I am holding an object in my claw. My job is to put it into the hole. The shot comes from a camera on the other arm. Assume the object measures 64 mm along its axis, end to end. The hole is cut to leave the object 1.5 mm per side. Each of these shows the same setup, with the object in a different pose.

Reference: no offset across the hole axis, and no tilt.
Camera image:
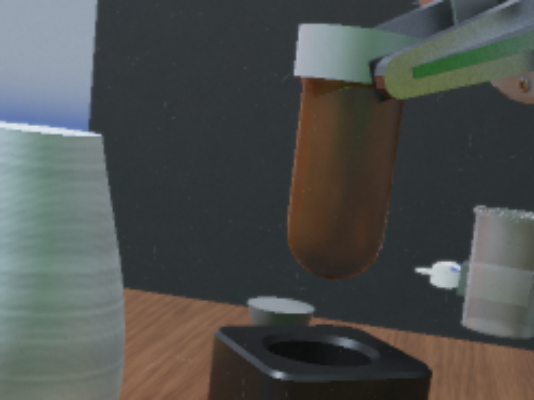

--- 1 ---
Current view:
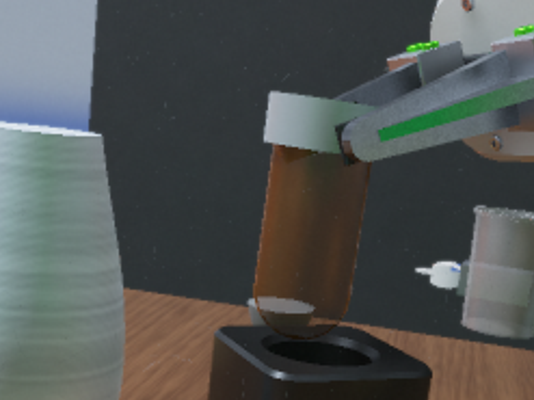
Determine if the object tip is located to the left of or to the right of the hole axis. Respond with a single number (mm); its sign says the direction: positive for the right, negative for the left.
-7.3

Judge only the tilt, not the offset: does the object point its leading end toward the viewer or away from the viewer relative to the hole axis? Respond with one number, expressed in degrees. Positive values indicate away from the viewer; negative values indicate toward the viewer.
-0.6

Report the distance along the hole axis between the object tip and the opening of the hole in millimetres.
2.4 mm

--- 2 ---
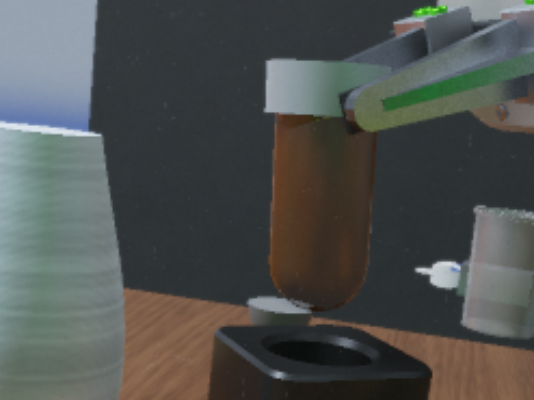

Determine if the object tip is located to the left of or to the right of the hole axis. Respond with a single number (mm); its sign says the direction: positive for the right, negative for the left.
-2.6

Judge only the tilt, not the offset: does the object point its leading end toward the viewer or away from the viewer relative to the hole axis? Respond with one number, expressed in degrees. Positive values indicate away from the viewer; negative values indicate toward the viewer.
0.7

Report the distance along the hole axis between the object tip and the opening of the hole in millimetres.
11.5 mm

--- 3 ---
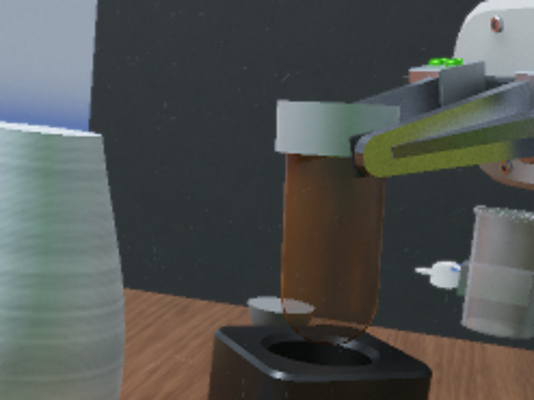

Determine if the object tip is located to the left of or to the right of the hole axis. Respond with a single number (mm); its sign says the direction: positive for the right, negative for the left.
1.6

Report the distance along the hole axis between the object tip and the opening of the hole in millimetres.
2.1 mm

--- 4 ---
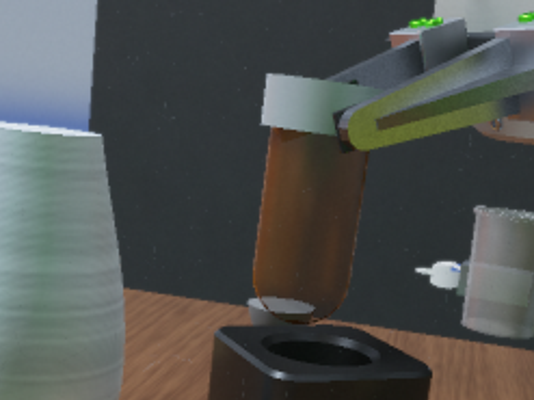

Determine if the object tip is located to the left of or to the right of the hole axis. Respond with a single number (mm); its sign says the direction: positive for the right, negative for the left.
-7.8

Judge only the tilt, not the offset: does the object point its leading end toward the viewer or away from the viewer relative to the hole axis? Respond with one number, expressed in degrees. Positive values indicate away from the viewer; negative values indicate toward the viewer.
0.0

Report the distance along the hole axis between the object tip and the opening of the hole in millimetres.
6.8 mm

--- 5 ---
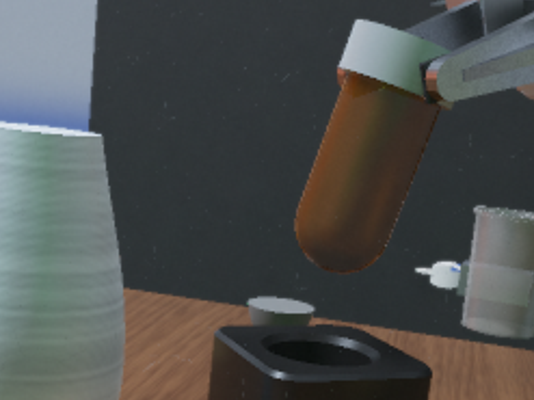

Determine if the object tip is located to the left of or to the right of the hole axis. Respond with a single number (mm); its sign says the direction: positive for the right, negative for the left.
-1.1

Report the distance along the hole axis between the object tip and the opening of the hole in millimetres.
21.7 mm
